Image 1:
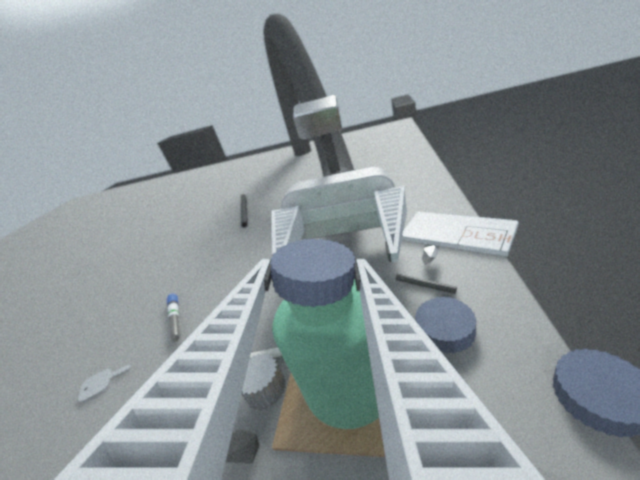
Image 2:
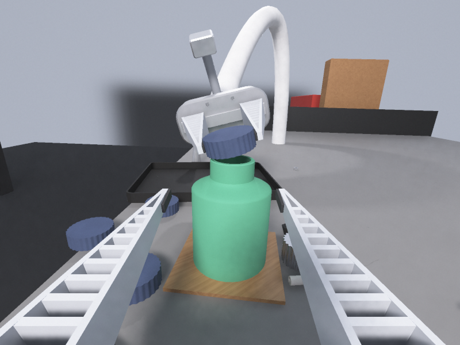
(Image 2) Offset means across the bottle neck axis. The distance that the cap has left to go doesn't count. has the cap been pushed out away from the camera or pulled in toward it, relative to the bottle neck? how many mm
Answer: pushed out away from the camera, 7.4 mm

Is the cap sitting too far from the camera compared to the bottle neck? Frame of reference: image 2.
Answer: Yes

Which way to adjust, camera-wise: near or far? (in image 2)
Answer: Near.

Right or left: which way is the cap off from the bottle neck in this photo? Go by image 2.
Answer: It's off to the left.

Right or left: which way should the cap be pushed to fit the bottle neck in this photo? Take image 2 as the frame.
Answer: It should be pushed to the right.

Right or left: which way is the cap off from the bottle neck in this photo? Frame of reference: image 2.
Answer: It's off to the left.

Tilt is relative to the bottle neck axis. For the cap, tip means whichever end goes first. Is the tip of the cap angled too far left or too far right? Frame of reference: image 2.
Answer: Too far right

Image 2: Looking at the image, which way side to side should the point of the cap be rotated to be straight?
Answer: Left

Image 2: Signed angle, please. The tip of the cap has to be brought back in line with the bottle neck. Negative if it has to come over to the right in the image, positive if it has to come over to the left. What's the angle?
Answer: 14°

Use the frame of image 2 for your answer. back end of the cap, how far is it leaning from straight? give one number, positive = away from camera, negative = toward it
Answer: -7°

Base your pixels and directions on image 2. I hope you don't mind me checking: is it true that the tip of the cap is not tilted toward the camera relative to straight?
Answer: Yes

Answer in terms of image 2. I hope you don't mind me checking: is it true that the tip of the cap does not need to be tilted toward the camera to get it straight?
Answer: No
